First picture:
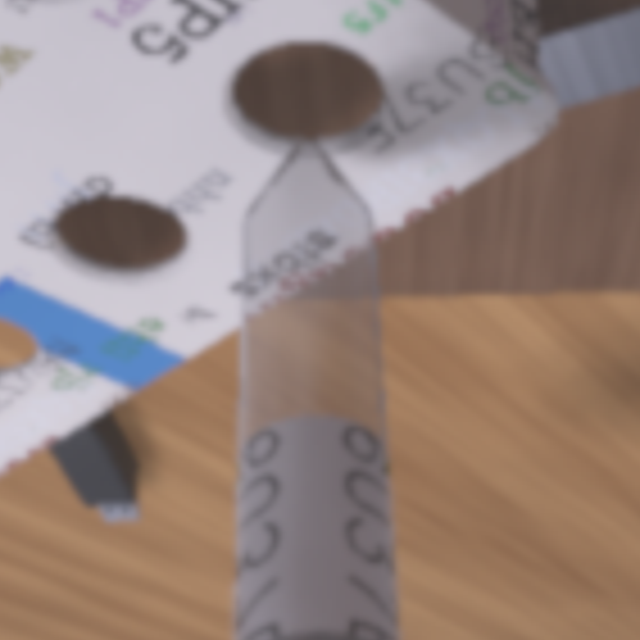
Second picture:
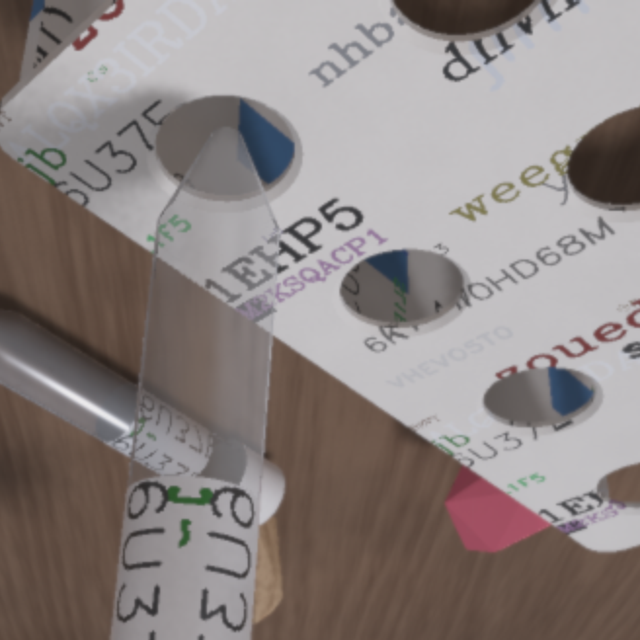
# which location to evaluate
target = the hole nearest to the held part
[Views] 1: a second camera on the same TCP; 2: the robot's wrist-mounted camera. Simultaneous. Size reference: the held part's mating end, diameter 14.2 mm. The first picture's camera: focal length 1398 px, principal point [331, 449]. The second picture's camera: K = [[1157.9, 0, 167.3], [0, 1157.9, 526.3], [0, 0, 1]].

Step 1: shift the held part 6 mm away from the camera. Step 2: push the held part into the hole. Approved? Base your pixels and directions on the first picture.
No. That move goes the wrong way. Swing the held part's back end 11° away from the camera, pivoting on its tip. Move the held part 6 mm toward the camera. Then push it straight in.
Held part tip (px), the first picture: [307, 152]
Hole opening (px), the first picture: [308, 102]
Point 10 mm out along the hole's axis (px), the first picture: [306, 173]
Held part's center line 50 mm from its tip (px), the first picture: [314, 506]
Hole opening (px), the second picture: [224, 157]
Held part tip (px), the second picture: [226, 136]
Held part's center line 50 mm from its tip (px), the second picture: [189, 543]
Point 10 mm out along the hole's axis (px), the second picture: [220, 218]
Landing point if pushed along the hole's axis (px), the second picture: [227, 121]
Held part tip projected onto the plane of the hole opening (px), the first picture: [307, 136]
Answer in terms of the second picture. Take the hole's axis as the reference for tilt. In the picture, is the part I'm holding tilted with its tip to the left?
No
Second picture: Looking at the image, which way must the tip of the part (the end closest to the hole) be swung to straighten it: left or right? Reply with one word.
left
